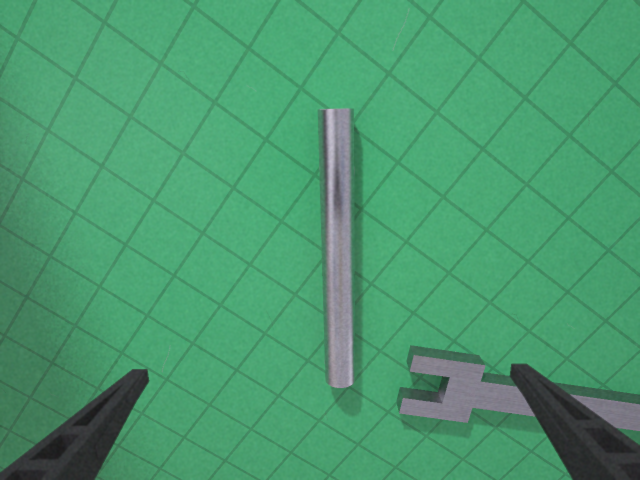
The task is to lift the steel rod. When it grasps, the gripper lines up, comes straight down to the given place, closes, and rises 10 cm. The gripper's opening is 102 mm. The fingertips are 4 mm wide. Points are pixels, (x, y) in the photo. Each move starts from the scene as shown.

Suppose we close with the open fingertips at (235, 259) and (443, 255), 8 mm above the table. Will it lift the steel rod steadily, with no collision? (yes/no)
yes

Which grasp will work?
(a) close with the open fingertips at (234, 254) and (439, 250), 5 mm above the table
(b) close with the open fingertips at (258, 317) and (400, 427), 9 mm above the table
(a)

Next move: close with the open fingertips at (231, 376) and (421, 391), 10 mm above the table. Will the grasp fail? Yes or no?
Yes

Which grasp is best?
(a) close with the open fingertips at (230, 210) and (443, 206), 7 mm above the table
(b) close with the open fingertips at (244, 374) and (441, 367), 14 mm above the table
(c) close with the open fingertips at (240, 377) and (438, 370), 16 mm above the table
(a)

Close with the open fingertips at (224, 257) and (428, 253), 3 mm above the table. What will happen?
It's held firmly, and lifts cleanly.

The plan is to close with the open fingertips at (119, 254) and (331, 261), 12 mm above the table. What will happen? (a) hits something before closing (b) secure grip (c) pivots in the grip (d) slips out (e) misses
a

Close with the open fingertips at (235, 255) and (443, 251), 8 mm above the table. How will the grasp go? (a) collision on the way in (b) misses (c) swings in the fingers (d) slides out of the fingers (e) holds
e
